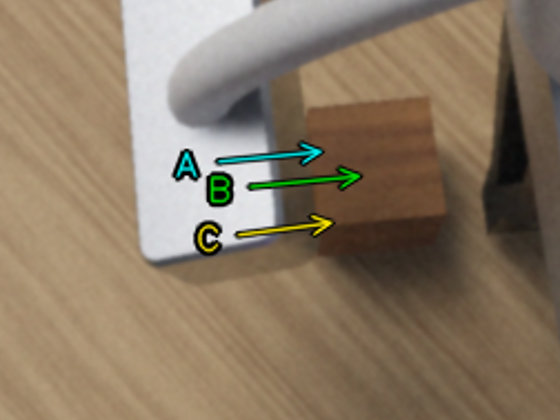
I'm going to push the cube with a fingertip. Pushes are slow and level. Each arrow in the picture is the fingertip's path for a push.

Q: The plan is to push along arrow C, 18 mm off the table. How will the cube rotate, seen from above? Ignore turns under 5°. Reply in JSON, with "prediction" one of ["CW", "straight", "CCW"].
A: {"prediction": "CCW"}
